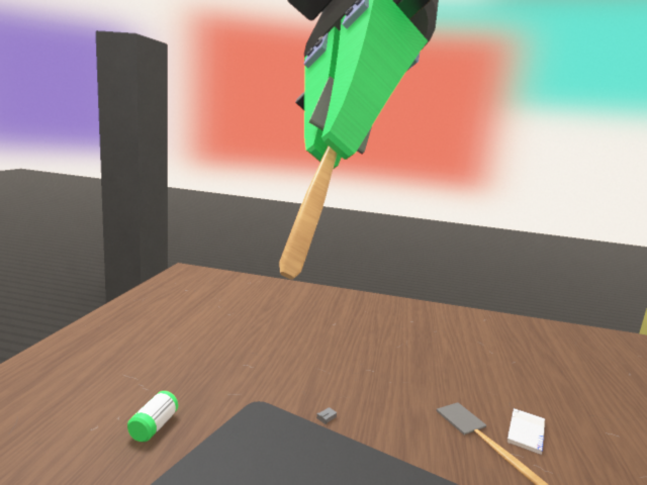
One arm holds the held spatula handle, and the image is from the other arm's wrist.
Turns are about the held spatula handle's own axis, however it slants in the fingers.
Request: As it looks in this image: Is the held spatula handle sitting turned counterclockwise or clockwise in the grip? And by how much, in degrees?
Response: 14° counterclockwise
